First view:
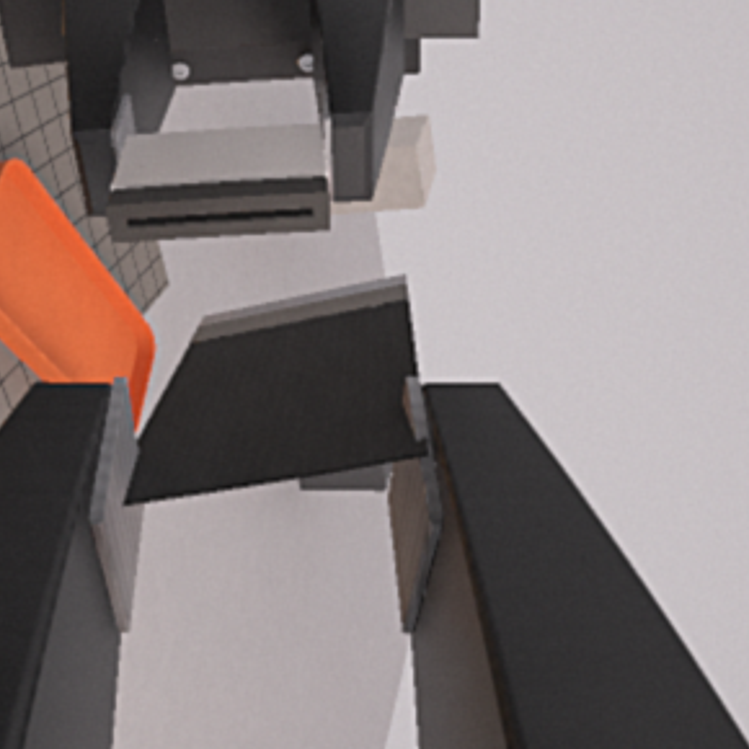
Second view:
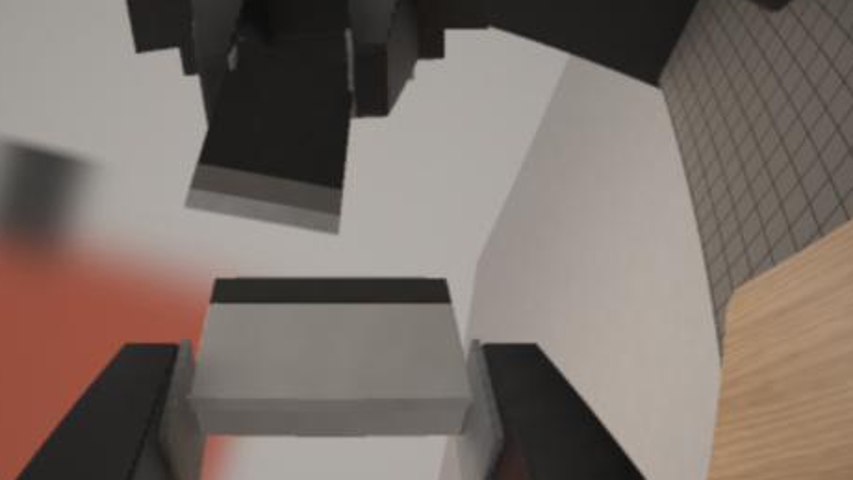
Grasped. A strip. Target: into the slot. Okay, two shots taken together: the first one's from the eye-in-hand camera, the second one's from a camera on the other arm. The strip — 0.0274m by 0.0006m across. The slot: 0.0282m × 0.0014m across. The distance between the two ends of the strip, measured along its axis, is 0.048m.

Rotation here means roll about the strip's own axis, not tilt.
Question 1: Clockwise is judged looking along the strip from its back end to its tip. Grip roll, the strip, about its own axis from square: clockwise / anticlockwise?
Anticlockwise
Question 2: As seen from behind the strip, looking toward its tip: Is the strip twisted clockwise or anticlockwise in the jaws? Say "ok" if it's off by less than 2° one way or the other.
Anticlockwise
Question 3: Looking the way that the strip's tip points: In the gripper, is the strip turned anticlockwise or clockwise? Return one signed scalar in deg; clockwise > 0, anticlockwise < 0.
-15
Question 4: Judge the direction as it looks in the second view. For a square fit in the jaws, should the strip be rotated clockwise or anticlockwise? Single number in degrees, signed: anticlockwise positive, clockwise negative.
+15
